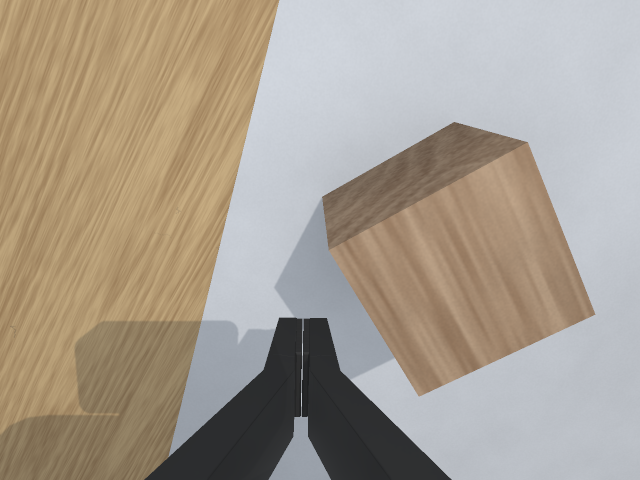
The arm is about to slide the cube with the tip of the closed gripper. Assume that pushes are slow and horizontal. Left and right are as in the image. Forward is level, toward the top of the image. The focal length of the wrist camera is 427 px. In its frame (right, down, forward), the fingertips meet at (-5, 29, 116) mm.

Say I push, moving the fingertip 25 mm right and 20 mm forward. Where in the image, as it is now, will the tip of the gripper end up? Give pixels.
(397, 279)

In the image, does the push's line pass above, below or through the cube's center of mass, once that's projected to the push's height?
Above it

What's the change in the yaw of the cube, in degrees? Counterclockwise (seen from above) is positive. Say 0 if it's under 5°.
-20
